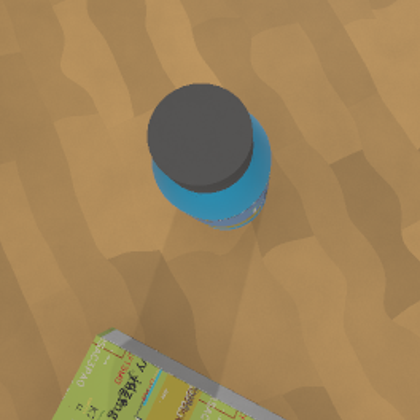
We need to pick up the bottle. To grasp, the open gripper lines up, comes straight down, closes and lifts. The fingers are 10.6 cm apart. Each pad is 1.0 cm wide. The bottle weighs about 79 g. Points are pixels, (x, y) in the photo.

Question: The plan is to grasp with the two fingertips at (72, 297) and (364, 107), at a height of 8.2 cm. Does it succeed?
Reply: No.
